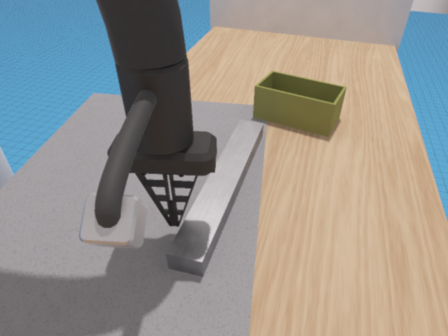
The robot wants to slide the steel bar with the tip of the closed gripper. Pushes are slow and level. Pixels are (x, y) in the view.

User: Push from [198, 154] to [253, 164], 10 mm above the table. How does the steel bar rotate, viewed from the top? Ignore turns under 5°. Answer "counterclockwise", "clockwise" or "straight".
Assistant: clockwise
